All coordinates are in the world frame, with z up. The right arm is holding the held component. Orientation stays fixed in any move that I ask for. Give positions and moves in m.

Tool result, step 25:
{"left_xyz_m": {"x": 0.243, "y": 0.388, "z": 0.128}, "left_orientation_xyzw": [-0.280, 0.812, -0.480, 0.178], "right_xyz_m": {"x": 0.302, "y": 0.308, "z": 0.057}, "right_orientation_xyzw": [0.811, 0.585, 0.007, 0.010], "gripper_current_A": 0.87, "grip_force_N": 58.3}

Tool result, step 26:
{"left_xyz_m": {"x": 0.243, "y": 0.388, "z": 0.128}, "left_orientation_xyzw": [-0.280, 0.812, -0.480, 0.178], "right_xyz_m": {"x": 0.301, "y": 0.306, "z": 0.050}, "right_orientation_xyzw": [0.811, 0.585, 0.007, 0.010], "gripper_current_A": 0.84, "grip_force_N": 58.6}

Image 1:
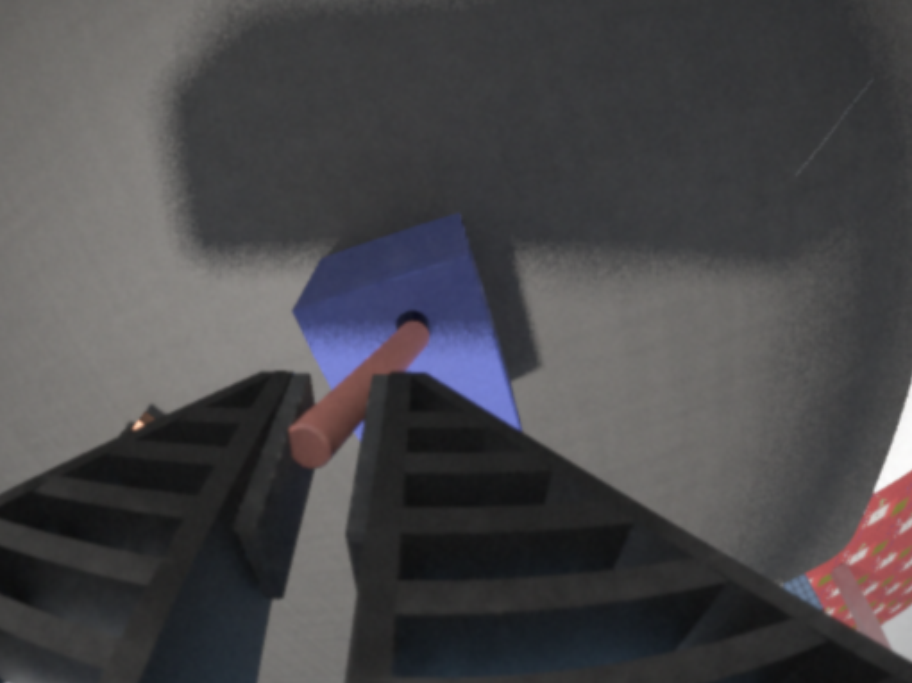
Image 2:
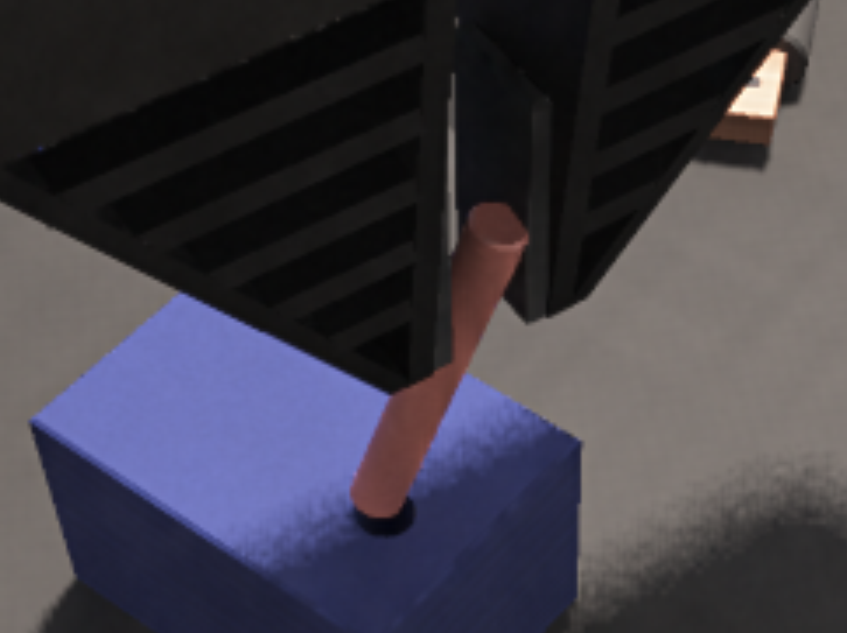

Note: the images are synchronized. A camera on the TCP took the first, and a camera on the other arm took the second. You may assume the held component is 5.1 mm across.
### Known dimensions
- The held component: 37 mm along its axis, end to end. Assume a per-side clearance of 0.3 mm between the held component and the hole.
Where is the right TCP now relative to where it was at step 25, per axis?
{"x": -0.001, "y": -0.002, "z": -0.007}
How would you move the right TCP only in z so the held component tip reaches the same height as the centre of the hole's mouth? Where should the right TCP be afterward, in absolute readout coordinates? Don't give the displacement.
{"x": 0.301, "y": 0.306, "z": 0.048}
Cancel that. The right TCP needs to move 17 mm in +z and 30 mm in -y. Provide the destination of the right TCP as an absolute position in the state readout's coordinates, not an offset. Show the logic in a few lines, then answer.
Now at {"x": 0.301, "y": 0.306, "z": 0.050}
Move by {"x": 0.000, "y": -0.030, "z": 0.017}
x: 0.301 + 0.000 = 0.301
y: 0.306 - 0.030 = 0.276
z: 0.050 + 0.017 = 0.067
=> {"x": 0.301, "y": 0.276, "z": 0.067}
